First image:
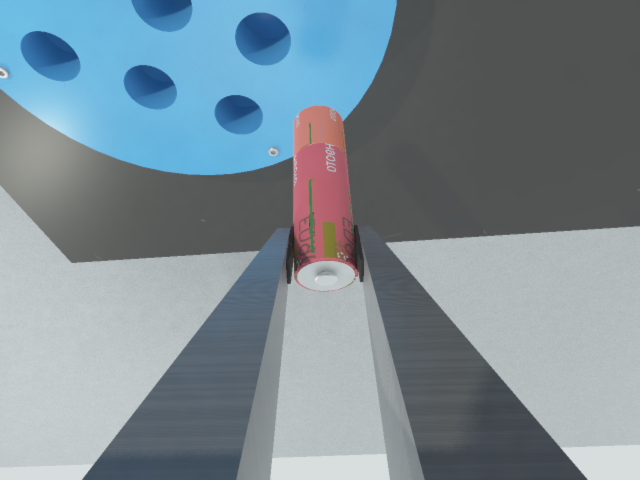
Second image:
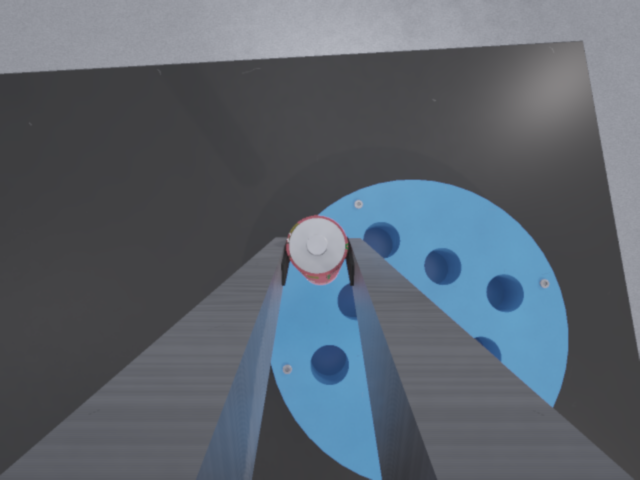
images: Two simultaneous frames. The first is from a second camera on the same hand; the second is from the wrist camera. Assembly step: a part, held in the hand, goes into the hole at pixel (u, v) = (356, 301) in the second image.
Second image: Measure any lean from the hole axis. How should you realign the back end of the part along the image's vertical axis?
Tilt it down
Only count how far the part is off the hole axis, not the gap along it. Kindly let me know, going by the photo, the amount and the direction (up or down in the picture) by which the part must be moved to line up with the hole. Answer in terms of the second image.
Down, 18 mm
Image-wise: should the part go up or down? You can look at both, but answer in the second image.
Down
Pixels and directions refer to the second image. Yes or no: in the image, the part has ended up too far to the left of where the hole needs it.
Yes
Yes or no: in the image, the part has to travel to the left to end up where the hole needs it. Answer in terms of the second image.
No
